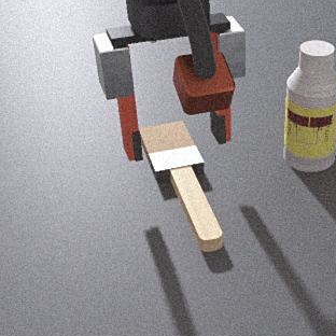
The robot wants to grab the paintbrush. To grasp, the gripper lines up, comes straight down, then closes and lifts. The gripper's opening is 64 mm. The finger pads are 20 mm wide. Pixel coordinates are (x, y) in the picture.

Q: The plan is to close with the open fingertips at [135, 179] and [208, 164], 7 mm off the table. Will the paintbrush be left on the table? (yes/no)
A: no
